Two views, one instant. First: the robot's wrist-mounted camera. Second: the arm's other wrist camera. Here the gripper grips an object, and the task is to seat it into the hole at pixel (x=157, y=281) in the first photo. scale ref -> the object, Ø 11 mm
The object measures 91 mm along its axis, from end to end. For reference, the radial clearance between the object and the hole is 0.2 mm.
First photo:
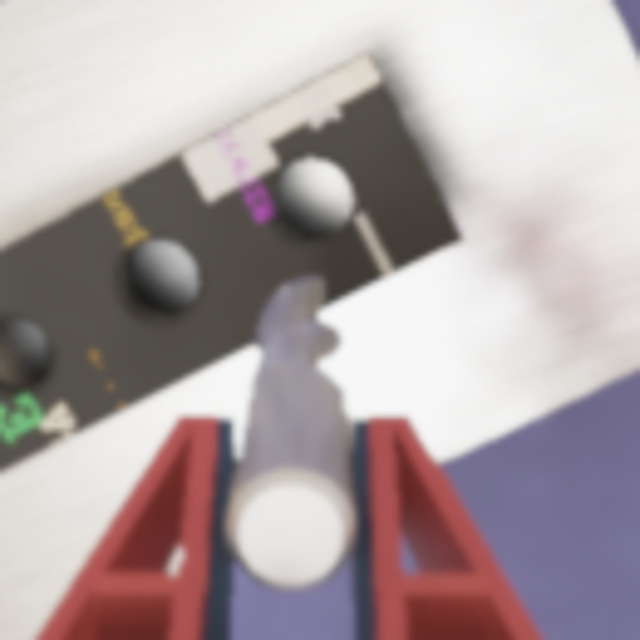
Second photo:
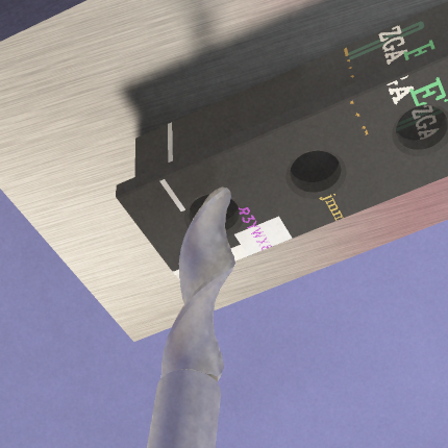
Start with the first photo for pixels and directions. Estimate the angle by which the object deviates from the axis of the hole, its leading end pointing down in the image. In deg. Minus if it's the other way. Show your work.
Leading end at (301, 312)
50 mm back along its center line: (297, 408)
If it were straight, that would be at (237, 406)
The difference has a component of 2.0 px down in the image
At about 8.99 px/mm, that's 2.0 / 8.99 = 0.2 mm
Its rear end leans asin(0.2 / 50) = 0° that way
Answer: 0

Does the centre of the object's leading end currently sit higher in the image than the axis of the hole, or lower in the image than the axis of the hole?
lower

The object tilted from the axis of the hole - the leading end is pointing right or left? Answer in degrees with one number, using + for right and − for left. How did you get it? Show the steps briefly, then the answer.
Leading end at (301, 312)
50 mm back along its center line: (297, 408)
If it were straight, that would be at (237, 406)
The difference has a component of 59.3 px right
At about 9.19 px/mm, that's 59.3 / 9.19 = 6.5 mm
Its rear end leans asin(6.5 / 50) = 7° that way, so its leading end points left
Answer: -7

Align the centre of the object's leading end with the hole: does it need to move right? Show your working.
Leading end at (301, 312), hole at (157, 281)
Gap along the axis ≈ 12.4 mm
Pushed straight in, it lands at (314, 294)
Its miss has a component of 156.1 px right
Scale that way ≈ 6.88 px/mm
Offset = 156.1 / 6.88 = 22.7 mm
Answer: no
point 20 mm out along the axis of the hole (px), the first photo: (124, 309)
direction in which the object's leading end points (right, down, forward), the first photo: [-0.01, -0.28, 0.96]
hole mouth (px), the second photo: (316, 174)
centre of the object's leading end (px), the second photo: (215, 205)
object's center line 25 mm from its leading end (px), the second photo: (203, 287)
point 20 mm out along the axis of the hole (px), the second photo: (326, 233)
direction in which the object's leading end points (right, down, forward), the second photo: [0.01, -0.72, 0.70]
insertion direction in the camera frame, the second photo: [-0.12, -0.72, 0.68]
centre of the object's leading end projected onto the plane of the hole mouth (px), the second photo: (212, 169)
